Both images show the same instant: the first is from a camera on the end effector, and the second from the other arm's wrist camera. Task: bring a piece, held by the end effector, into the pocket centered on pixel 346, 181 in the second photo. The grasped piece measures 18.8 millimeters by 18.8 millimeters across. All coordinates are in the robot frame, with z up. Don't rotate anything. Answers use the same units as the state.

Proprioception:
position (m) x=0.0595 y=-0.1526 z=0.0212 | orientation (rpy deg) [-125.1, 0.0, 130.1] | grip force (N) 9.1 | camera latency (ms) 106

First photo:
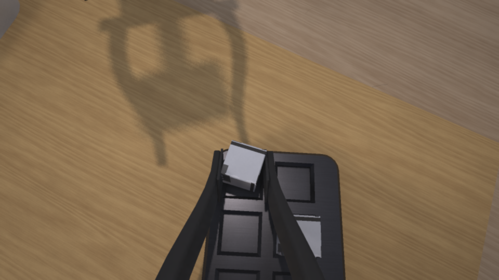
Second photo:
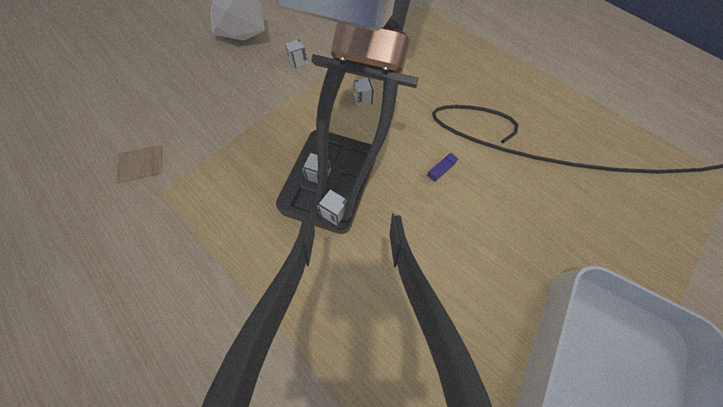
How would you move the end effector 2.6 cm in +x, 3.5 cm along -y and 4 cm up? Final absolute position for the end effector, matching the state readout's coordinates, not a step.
x=0.0855 y=-0.1876 z=0.0612

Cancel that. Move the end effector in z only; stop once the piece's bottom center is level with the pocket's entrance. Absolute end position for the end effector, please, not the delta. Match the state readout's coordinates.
x=0.0595 y=-0.1526 z=0.0211
